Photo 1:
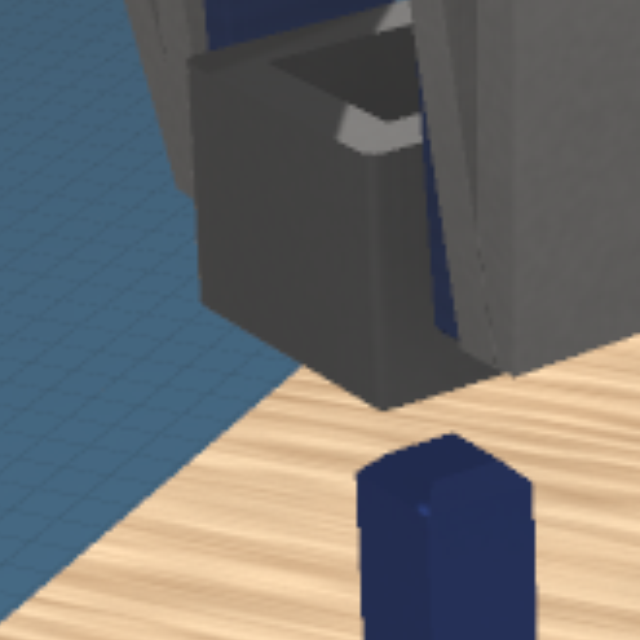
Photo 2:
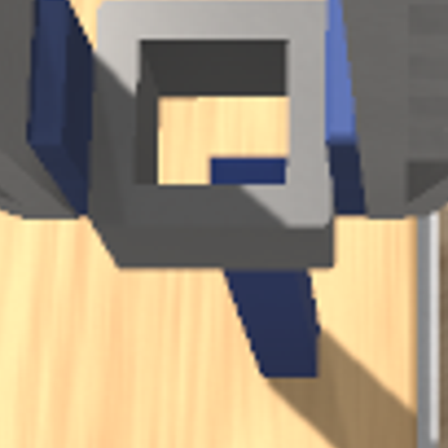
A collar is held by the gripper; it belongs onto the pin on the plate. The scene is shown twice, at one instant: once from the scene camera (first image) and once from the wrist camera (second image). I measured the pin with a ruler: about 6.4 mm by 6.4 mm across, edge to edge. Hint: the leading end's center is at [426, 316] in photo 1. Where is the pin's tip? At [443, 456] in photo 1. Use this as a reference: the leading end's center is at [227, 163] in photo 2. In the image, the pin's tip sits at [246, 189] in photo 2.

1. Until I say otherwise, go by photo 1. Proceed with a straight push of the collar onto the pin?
Yes. It's lined up and straight, so slide it straight on.

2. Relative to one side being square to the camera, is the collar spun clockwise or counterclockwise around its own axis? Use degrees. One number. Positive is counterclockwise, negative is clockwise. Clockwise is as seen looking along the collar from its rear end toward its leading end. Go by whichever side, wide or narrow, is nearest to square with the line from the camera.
33
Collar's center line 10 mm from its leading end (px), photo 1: [419, 127]
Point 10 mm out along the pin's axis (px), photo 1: [436, 270]
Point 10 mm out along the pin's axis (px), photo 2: [236, 152]
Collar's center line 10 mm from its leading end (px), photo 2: [215, 124]
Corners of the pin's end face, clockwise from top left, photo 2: [222, 165], [273, 165], [272, 214], [220, 214]
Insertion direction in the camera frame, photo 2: [0.00, 0.25, 0.97]
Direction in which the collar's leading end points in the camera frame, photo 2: [0.00, 0.24, 0.97]
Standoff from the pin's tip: 7.3 mm
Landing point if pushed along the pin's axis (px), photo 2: [234, 190]
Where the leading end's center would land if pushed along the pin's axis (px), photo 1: [431, 449]

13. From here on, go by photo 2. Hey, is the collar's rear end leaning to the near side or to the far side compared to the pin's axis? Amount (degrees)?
0°
